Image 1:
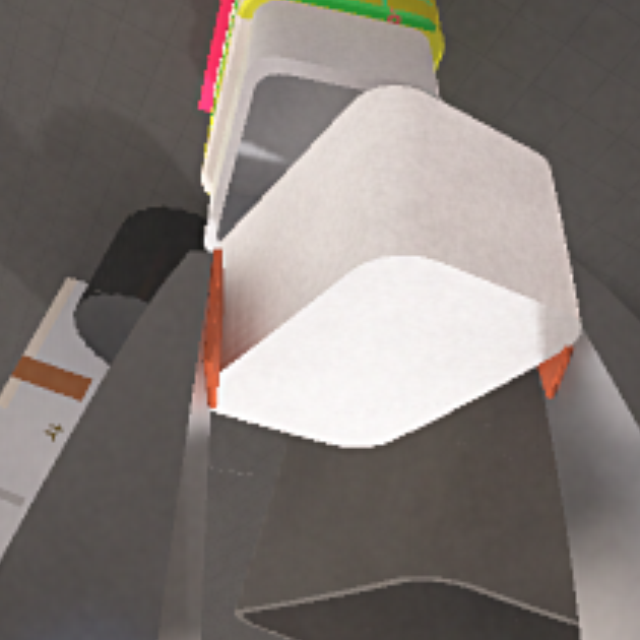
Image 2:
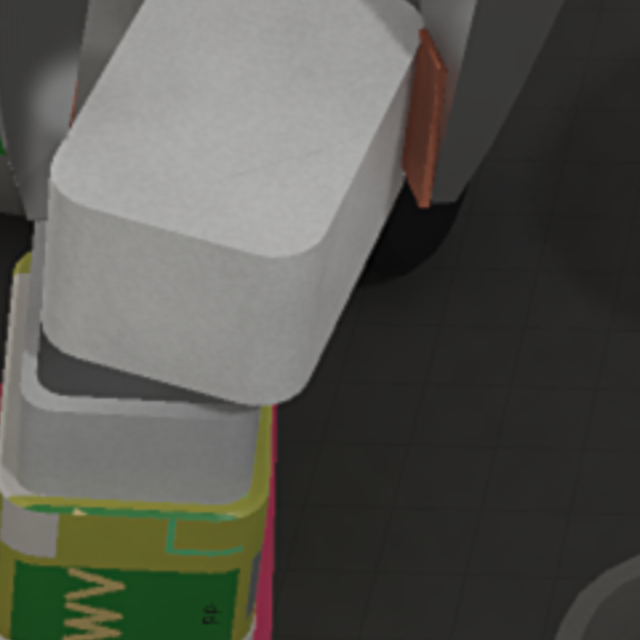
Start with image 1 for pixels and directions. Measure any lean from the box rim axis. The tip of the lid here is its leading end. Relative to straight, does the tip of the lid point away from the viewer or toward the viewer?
toward
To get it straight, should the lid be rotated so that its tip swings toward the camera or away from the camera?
Away from the camera
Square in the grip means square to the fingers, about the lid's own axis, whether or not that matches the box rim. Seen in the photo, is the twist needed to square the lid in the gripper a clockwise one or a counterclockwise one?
It's a counterclockwise twist.
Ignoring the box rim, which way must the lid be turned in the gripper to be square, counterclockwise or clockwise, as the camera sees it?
It must be turned counterclockwise in the gripper.
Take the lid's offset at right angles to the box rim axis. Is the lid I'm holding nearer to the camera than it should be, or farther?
It's farther than it should be.
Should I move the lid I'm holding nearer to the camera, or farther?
I should move it nearer.
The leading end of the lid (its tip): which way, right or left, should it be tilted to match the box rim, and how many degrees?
Left, 1.7°
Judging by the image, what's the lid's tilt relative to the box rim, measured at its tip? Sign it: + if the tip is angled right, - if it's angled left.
1.7°
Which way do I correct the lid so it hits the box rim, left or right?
left
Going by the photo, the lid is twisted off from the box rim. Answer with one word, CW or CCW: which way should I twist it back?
CCW
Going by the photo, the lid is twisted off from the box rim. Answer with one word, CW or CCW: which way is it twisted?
CW
